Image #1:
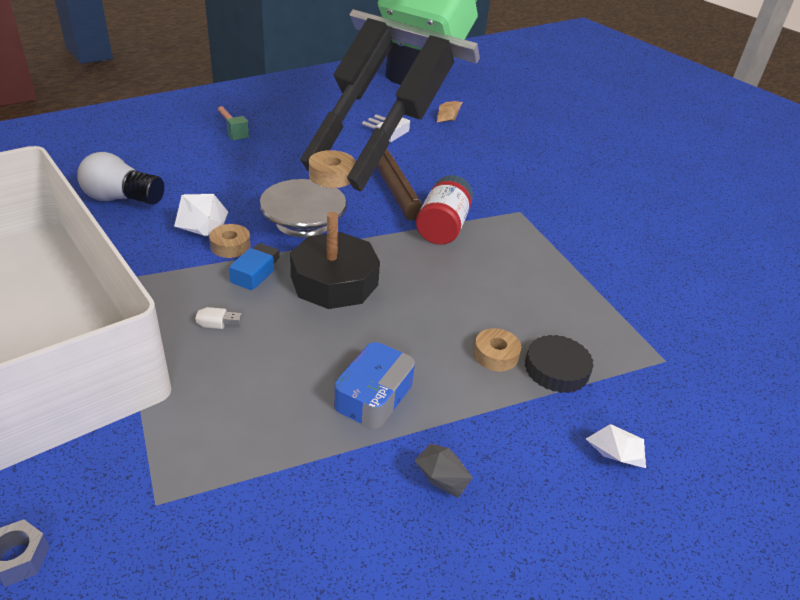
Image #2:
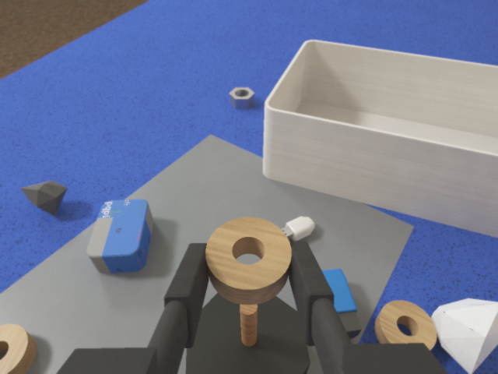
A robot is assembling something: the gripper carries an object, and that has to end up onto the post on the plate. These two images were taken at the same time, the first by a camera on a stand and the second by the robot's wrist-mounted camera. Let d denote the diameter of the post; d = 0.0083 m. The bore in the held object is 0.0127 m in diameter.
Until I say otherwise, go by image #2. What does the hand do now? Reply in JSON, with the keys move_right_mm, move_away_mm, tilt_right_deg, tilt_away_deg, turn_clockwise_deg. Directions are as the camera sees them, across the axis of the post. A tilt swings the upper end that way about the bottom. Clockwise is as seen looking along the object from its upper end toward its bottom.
{"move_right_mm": -0.2, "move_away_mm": -1.0, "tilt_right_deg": 0, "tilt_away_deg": 0, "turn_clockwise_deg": 0}
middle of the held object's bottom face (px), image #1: (332, 176)
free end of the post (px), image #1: (332, 214)
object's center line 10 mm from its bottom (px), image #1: (332, 163)
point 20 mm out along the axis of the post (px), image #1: (332, 191)
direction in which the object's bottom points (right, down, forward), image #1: [-0.07, 0.77, 0.63]
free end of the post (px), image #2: (248, 306)
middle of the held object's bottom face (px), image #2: (248, 266)
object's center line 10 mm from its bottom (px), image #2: (248, 252)
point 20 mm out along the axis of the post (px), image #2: (248, 284)
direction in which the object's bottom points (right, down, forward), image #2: [0.00, 0.71, 0.71]
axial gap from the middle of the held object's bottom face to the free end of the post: 32.8 mm
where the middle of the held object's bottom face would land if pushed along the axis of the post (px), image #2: (249, 304)
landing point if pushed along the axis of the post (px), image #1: (331, 215)
